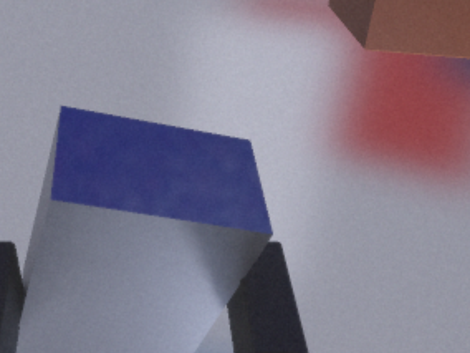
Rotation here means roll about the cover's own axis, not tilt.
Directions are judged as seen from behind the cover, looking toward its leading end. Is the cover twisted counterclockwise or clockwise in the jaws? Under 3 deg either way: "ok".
clockwise

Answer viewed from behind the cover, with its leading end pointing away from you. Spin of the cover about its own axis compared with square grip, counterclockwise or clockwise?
clockwise

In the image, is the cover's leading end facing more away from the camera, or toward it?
away

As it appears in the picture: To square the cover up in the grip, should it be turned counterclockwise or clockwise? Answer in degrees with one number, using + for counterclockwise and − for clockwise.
14

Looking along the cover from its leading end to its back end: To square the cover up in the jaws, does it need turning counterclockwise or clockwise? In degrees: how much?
clockwise, 14 deg
